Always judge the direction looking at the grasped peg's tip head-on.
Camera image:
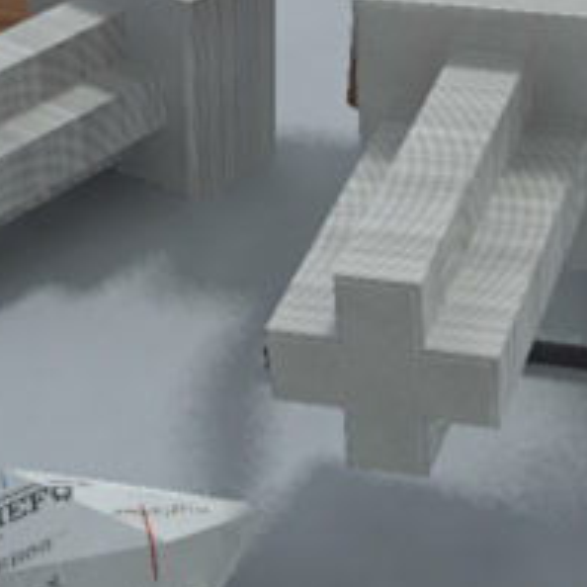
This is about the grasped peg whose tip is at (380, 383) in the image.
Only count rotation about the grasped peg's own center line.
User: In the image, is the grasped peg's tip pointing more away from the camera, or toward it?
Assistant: Toward
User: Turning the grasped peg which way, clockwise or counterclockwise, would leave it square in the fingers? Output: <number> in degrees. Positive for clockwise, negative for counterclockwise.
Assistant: 7
